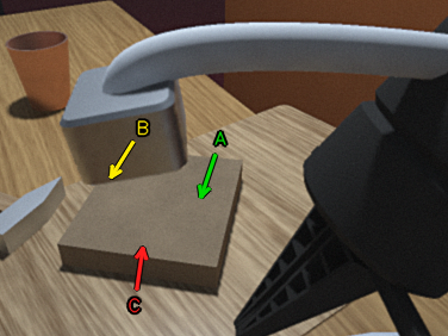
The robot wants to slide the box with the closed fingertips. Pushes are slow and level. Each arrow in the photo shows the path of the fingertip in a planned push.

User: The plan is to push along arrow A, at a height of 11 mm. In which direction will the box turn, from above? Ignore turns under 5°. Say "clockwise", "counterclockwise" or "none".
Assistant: clockwise
